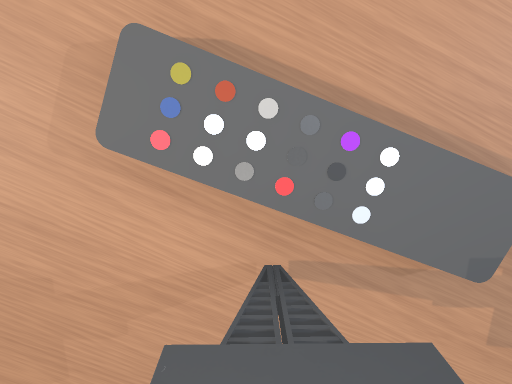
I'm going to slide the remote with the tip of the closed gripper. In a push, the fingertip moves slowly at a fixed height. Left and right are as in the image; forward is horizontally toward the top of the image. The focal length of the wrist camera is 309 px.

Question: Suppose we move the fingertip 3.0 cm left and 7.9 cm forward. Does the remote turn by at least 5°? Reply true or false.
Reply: true

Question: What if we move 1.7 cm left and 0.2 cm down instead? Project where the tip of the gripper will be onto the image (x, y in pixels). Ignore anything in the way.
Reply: (234, 272)
